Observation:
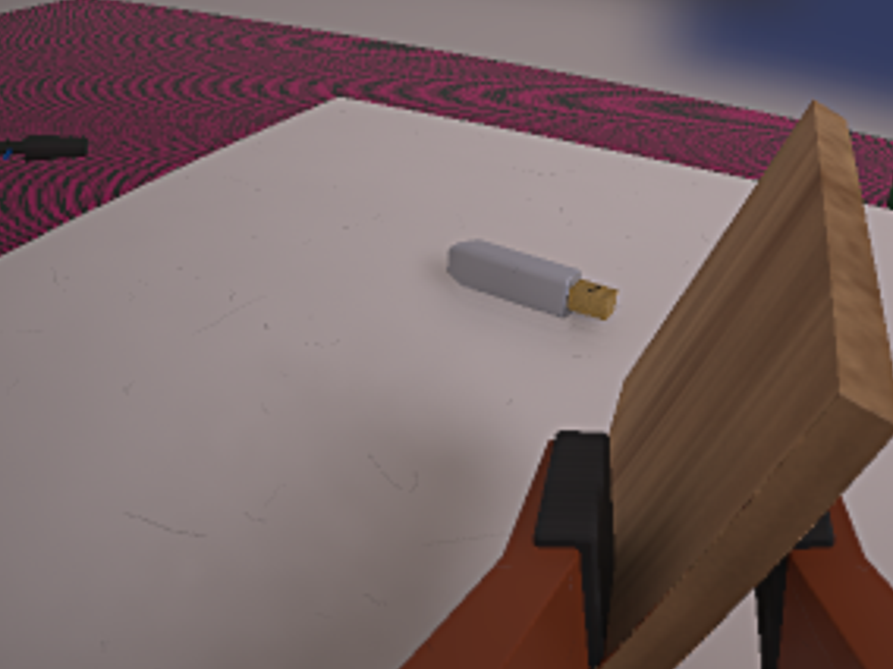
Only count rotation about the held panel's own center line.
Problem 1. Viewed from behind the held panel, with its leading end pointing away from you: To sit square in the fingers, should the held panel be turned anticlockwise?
Yes

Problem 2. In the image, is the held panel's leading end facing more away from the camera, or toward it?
Away
